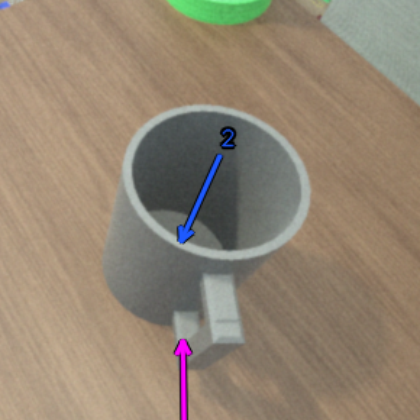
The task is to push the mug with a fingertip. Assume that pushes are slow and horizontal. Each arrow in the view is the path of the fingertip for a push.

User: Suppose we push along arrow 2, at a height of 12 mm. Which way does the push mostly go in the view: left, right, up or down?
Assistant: down

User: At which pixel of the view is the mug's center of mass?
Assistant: [184, 244]

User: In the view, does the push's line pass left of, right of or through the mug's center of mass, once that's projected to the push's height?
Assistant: Through it

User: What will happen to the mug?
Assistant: It slides along with almost no turn.
